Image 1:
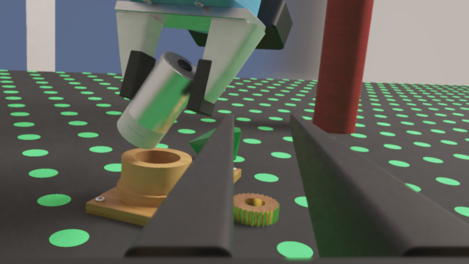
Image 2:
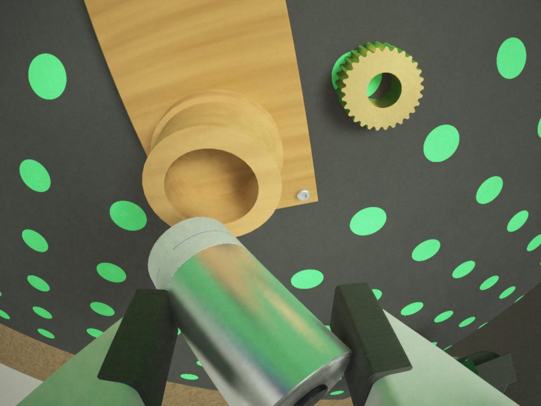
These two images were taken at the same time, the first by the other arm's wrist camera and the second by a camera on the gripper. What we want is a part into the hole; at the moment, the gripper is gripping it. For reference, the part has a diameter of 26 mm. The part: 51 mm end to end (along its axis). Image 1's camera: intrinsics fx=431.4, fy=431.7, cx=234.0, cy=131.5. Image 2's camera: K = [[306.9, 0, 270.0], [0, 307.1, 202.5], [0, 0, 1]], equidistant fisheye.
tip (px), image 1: (137, 133)
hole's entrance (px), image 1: (157, 156)
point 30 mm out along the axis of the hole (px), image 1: (159, 107)
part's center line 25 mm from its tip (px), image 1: (159, 101)
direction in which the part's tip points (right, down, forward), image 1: [-0.59, 0.72, 0.37]
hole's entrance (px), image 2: (210, 190)
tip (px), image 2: (190, 255)
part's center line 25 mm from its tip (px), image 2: (237, 317)
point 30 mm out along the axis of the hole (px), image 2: (199, 273)
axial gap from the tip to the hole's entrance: 14.8 mm
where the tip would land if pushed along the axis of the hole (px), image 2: (196, 220)
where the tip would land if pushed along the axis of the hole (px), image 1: (136, 158)
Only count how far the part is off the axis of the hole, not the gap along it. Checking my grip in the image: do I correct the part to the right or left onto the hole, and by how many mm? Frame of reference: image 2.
Right, 2.8 mm
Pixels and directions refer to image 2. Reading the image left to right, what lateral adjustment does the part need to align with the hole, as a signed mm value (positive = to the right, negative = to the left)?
+2.8 mm
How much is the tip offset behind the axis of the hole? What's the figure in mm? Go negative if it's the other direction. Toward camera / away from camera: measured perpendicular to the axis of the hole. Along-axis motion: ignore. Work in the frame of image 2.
12.9
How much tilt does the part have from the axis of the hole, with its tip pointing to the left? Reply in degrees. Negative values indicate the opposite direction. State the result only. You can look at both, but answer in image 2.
31
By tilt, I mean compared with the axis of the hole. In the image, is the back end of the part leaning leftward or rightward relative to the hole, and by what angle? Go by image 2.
Rightward, 31°
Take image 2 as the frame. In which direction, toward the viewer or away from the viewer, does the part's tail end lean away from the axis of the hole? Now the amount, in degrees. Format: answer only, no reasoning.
14° toward
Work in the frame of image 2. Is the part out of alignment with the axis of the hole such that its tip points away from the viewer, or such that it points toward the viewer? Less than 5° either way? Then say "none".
away
